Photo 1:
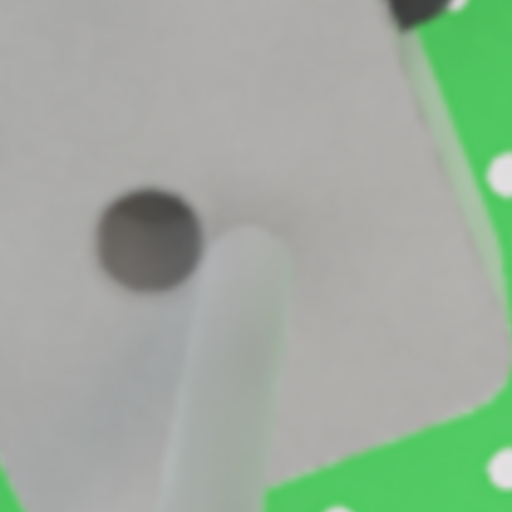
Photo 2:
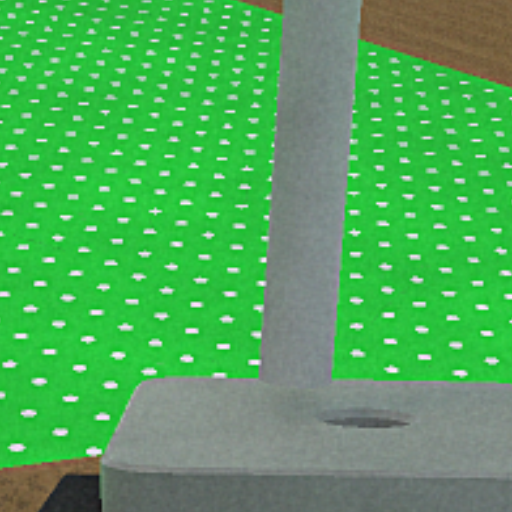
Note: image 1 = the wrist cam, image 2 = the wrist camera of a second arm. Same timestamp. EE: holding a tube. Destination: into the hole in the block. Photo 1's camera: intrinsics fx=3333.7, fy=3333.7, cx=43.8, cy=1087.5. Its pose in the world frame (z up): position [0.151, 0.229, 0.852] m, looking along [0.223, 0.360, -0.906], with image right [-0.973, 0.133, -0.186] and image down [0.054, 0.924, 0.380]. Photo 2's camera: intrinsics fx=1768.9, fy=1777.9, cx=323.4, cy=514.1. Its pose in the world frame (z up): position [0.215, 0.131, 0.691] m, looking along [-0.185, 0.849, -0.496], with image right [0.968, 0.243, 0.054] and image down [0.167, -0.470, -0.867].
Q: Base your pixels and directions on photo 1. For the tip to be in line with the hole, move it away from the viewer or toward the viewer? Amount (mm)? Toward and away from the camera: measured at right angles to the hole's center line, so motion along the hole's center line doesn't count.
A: 0.5 mm toward
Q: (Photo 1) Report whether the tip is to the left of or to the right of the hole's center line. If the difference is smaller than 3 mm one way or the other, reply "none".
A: right
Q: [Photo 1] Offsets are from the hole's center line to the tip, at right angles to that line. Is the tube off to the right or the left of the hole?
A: It's off to the right.
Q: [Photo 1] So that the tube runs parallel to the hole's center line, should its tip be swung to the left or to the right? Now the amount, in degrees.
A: 4 degrees left
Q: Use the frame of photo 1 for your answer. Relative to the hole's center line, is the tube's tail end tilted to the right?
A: no
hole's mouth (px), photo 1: (149, 246)
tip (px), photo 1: (249, 270)
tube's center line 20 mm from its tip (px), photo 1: (228, 397)
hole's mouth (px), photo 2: (367, 417)
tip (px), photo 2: (294, 380)
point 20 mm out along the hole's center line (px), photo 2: (374, 167)
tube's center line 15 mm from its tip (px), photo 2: (308, 197)
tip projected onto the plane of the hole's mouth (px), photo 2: (294, 409)
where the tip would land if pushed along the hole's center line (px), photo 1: (249, 255)
